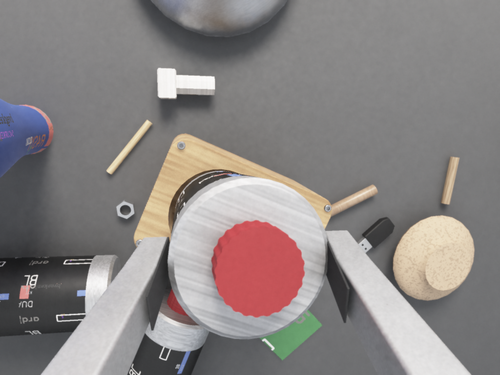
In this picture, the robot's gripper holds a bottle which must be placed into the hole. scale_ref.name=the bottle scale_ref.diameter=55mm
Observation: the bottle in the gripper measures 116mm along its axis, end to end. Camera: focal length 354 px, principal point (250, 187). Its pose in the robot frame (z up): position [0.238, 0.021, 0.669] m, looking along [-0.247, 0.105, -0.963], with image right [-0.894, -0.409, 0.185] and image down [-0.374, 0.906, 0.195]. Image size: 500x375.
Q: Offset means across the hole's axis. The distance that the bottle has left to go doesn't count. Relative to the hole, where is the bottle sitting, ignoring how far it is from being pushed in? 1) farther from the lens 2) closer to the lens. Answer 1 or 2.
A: 2

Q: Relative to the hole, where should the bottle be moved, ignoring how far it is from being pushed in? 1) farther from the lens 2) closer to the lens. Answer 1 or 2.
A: 1

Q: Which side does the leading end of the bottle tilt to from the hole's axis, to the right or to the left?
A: left

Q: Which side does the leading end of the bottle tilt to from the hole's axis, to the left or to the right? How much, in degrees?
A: left, 3 degrees

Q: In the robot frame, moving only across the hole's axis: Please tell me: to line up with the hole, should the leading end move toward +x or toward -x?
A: -x

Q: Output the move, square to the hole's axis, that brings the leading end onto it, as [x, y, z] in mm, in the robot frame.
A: [-2.2, 4.7, 0.0]

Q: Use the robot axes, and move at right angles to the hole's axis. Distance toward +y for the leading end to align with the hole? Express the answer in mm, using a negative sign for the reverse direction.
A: 4.7

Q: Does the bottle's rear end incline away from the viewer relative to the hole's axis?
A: no

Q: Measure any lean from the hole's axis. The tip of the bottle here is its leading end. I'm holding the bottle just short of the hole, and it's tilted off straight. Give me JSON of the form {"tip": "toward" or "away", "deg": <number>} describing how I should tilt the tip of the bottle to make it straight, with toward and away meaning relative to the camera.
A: {"tip": "toward", "deg": 7}

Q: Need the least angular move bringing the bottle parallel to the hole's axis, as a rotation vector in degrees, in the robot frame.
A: [-7, -3, 0]

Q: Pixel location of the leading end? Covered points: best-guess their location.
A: (219, 215)

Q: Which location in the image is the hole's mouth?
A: (218, 217)

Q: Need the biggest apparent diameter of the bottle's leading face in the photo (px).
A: 83 px

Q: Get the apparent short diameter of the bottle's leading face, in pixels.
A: 80 px

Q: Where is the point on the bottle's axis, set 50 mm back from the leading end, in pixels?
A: (230, 230)

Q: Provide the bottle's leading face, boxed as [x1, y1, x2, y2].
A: [178, 174, 260, 255]

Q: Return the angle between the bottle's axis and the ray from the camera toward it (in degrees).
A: 10 degrees

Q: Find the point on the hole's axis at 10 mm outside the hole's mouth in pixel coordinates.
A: (219, 221)

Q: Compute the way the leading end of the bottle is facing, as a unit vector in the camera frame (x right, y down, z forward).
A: [-0.19, -0.07, 0.98]

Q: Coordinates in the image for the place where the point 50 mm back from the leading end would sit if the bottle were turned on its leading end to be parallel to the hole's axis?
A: (230, 243)

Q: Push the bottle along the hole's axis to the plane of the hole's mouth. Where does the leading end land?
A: (217, 209)
